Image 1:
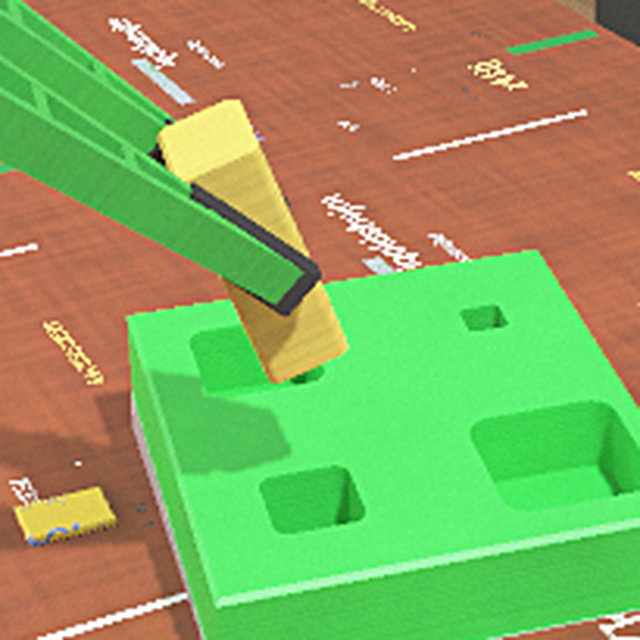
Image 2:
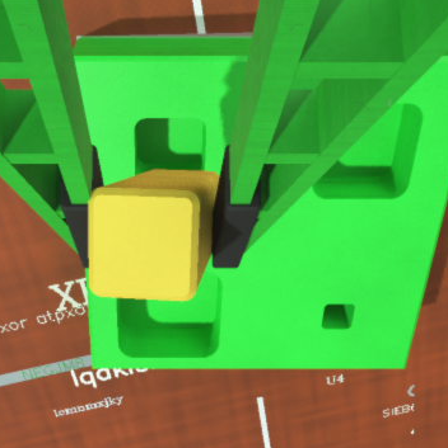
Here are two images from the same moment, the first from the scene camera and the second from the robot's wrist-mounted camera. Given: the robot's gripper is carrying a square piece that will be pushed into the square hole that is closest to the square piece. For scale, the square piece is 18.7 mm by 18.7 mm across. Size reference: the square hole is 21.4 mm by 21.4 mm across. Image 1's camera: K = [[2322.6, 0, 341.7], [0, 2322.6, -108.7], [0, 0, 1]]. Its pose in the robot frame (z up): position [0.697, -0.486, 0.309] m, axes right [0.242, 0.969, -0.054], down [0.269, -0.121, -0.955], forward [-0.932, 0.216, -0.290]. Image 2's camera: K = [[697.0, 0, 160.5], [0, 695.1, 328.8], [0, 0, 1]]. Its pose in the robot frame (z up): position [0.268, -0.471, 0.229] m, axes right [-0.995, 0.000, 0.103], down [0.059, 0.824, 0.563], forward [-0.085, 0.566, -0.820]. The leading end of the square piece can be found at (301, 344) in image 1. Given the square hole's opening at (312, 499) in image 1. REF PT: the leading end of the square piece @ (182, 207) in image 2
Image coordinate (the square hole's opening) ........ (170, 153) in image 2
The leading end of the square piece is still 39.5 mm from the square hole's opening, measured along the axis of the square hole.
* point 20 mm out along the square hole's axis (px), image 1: (309, 425)
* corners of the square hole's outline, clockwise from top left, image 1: (255, 479), (346, 463), (370, 519), (276, 537)
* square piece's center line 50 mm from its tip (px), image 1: (226, 183)
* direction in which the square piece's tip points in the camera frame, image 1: [0.30, 0.78, 0.55]
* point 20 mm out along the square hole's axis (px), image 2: (170, 179)
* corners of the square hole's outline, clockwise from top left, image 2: (133, 118), (206, 118), (204, 186), (135, 186)
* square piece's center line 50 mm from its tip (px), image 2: (153, 234)
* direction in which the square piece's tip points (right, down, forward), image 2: [0.14, -0.27, 0.95]
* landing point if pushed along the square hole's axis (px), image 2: (179, 152)
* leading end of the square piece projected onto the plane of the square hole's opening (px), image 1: (307, 492)
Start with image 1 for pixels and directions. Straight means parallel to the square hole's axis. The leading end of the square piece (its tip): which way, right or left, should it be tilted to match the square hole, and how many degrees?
Left, 16°
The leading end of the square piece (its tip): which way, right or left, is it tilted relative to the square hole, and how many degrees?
Right, 16°
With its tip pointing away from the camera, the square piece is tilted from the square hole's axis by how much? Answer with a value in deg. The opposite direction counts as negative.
12
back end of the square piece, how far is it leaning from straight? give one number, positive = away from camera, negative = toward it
-12°
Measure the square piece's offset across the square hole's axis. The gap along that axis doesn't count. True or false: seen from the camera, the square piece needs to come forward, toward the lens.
True
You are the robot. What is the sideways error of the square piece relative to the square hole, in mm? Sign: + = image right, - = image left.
-0.9 mm
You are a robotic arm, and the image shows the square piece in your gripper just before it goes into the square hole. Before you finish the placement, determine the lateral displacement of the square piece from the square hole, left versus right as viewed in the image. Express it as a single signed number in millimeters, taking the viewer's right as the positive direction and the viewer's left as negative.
-0.9 mm
